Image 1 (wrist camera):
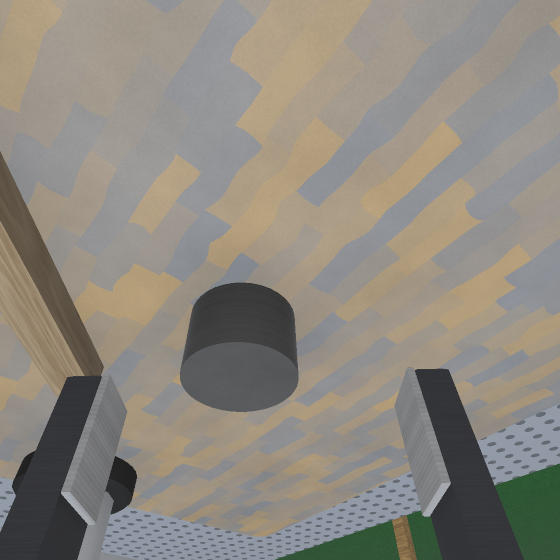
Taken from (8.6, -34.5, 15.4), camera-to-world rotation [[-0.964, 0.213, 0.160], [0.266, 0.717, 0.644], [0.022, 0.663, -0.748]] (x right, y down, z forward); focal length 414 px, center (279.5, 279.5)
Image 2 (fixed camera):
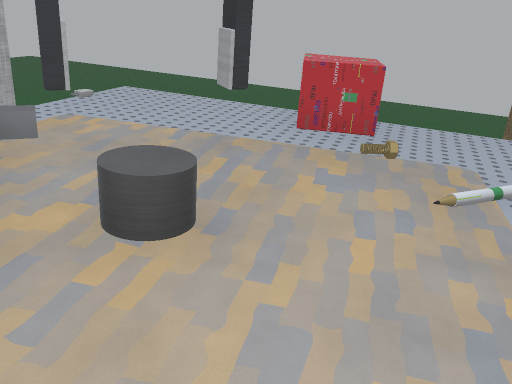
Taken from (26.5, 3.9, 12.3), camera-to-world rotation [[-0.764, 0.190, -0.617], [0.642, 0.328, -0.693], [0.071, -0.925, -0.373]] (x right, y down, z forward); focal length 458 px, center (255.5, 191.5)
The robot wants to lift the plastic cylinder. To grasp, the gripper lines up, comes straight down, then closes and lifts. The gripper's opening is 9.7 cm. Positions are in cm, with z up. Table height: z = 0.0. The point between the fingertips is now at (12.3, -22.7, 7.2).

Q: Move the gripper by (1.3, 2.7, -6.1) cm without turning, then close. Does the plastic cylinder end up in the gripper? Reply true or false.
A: true

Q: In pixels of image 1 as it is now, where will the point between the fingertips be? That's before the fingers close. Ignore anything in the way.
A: (254, 318)
